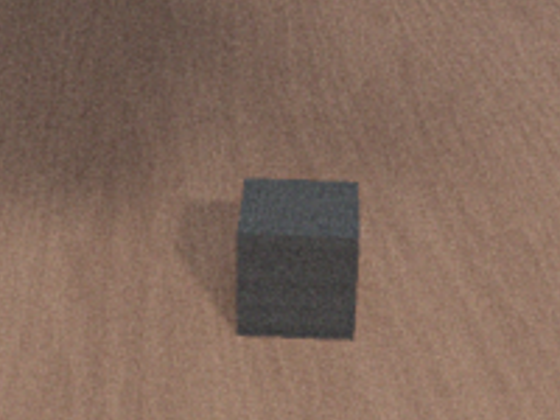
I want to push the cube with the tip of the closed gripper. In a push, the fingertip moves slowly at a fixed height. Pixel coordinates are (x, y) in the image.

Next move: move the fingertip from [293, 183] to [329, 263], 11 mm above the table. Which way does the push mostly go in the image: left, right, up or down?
down

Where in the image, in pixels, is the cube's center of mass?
[298, 257]

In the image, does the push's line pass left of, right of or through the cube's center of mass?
Right of it

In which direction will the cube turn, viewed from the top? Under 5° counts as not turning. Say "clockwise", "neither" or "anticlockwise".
clockwise
